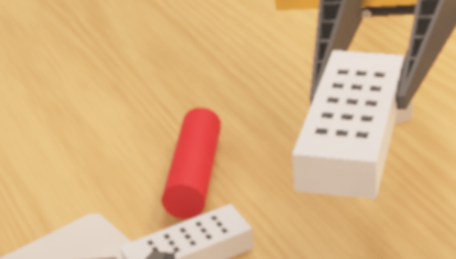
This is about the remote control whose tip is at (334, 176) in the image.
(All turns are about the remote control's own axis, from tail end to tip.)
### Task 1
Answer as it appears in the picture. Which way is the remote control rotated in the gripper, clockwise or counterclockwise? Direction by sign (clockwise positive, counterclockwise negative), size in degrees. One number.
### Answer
+7

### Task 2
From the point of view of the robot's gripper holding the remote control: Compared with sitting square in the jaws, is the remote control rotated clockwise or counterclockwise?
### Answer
Counterclockwise
